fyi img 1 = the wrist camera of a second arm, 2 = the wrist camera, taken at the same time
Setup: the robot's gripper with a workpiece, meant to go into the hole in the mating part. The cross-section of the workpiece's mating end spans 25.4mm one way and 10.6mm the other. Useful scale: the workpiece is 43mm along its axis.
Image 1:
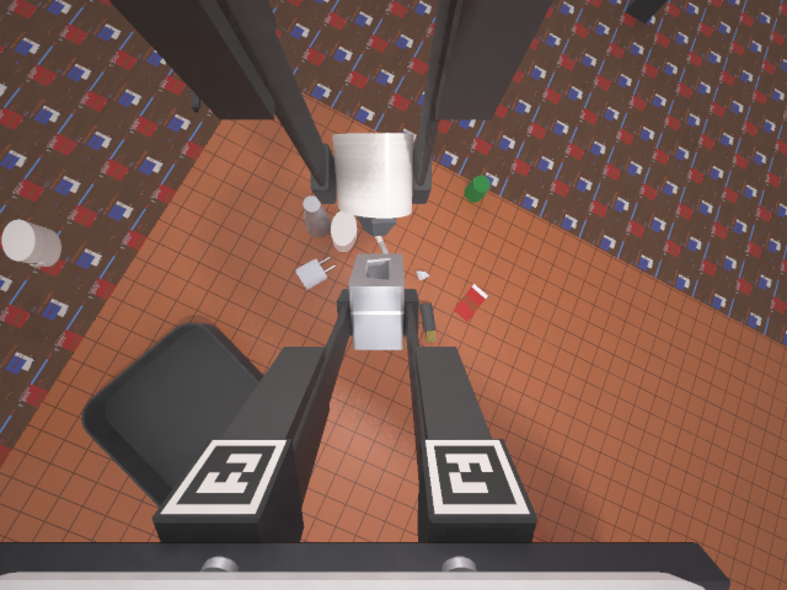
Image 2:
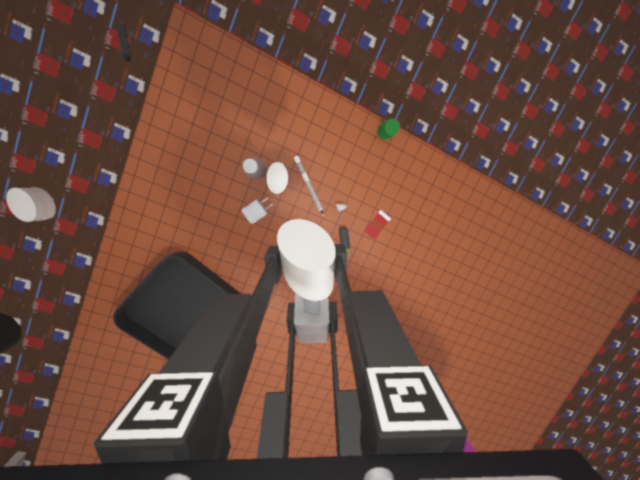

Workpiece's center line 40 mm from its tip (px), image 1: (371,141)
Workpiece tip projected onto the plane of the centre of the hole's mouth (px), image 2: (309,295)
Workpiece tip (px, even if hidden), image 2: (308,283)
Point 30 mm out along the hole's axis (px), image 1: (376,207)
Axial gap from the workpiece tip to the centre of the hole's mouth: 17 mm
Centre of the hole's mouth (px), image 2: (311,298)
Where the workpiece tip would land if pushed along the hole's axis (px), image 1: (375,265)

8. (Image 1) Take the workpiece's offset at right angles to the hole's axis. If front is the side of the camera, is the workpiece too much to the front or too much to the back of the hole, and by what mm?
Too much to the back, 3 mm.

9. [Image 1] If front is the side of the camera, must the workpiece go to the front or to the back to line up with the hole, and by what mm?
To the front, 3 mm.

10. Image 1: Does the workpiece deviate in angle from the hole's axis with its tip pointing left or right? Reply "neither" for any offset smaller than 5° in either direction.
neither
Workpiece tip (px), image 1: (374,233)
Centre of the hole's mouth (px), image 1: (378,268)
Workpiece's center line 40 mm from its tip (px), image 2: (305,245)

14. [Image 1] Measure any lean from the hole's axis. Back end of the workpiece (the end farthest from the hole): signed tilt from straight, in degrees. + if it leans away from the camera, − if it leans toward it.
2°

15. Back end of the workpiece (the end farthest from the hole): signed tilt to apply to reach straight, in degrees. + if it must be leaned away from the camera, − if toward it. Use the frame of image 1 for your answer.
-2°

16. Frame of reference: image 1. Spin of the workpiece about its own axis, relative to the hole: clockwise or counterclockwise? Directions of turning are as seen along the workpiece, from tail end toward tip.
Counterclockwise

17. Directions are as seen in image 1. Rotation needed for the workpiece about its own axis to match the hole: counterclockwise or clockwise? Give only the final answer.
Clockwise
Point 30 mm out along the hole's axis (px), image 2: (310,276)

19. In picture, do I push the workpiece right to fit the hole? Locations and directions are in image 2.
Yes

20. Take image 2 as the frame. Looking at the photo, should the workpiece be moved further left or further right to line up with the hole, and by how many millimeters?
Further right, 1 mm

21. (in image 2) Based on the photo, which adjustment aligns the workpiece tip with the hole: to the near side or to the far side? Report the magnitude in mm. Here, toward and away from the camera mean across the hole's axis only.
Near side, 3 mm

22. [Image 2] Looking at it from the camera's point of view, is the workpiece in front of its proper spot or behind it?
behind
